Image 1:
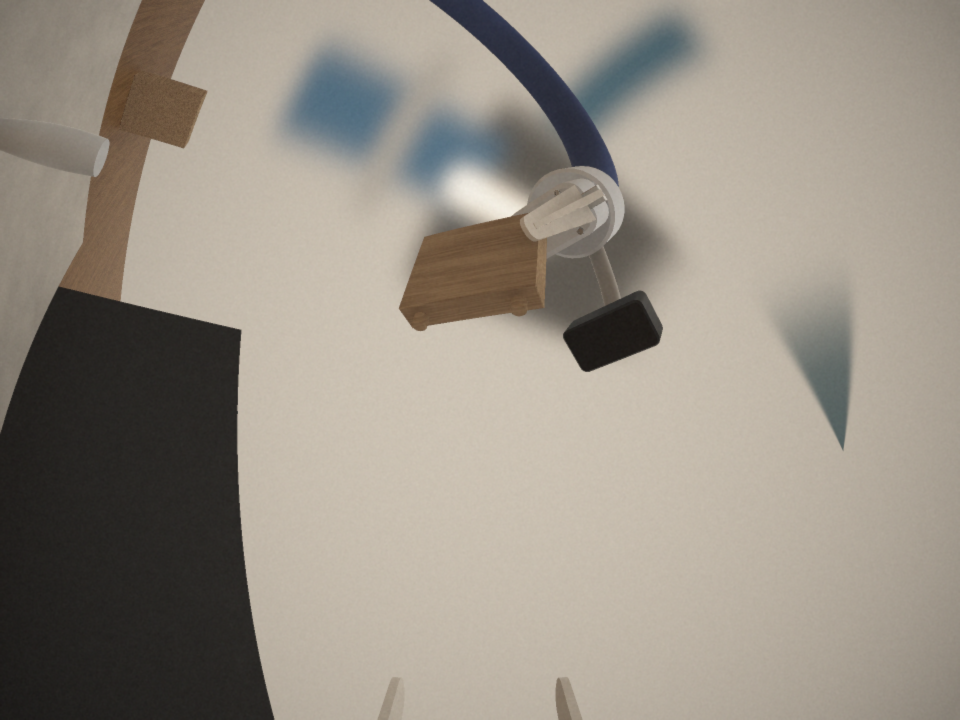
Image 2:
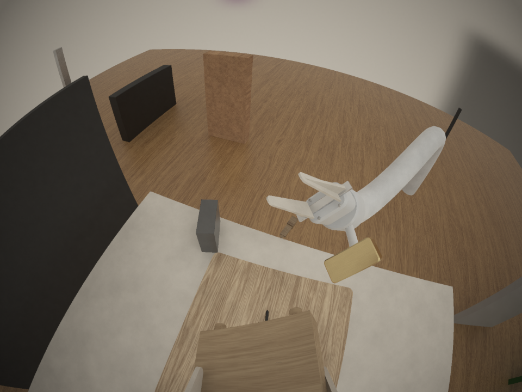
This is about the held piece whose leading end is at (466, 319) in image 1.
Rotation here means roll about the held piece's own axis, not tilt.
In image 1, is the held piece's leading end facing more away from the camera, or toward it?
toward

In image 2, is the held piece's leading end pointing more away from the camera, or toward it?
away

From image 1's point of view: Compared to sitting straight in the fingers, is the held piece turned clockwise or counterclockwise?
clockwise
